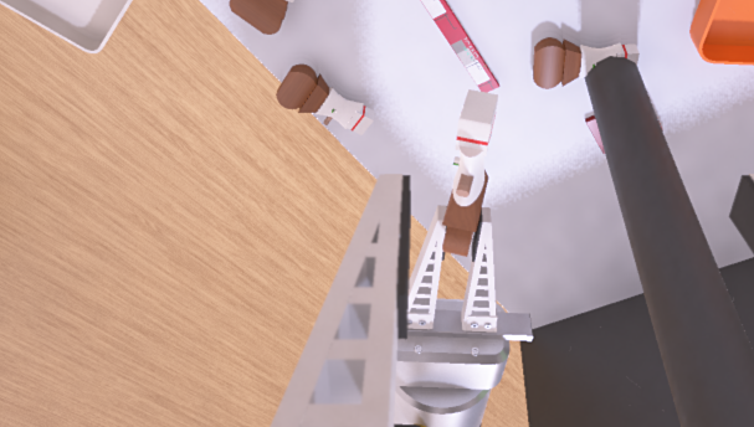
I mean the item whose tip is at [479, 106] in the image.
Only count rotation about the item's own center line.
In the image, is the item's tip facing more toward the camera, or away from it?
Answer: Toward
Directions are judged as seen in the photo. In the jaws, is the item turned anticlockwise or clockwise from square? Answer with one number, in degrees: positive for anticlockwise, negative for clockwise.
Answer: -13
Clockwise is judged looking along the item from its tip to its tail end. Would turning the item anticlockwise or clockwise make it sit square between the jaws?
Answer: Anticlockwise
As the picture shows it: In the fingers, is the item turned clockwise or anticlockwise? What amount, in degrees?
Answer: 13° clockwise
